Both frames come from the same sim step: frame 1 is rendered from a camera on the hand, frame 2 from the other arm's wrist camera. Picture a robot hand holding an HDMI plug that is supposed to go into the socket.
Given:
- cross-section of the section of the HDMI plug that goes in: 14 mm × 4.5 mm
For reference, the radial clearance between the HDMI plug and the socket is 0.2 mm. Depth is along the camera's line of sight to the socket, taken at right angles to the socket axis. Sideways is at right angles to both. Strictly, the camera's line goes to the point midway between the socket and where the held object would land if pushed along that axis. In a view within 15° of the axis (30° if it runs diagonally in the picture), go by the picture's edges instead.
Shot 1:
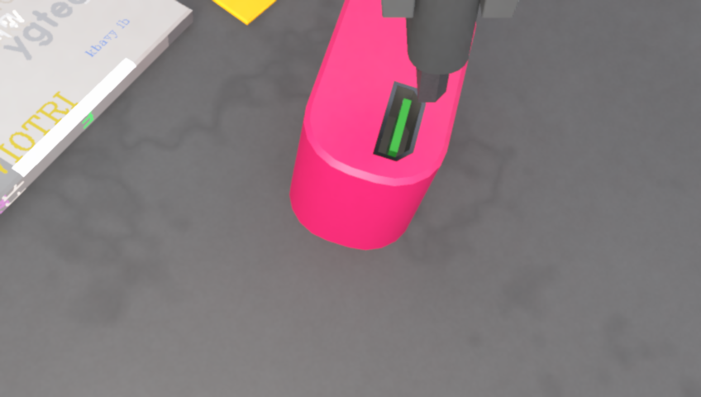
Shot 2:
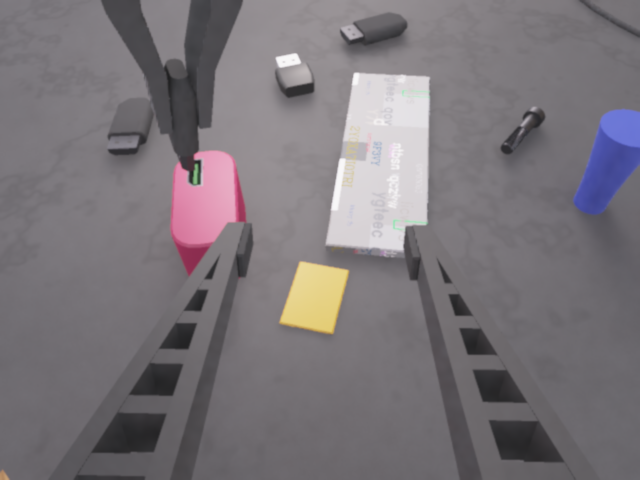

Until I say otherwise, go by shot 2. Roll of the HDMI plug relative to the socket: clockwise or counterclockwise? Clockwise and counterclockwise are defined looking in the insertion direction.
Counterclockwise
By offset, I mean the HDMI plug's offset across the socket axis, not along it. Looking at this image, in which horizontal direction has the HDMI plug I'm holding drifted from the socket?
To the left.
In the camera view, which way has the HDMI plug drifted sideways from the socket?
To the left
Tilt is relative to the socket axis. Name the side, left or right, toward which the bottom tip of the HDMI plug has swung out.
left
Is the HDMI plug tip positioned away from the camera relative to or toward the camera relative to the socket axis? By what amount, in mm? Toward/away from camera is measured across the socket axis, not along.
3 mm toward
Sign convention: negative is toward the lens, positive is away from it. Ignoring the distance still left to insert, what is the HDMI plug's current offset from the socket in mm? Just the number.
-3
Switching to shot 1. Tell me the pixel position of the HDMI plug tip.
(429, 68)
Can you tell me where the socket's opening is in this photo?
(401, 122)
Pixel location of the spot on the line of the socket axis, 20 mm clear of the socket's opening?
(433, 44)
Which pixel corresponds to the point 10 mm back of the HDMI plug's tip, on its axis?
(436, 23)
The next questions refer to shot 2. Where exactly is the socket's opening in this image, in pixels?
(195, 172)
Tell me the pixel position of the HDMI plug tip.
(184, 159)
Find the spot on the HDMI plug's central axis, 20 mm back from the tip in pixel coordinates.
(180, 115)
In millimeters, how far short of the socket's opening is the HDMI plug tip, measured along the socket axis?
11 mm
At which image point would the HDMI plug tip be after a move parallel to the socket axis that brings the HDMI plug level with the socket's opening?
(191, 179)
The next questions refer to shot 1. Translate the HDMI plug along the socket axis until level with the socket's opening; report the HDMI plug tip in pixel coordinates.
(413, 107)
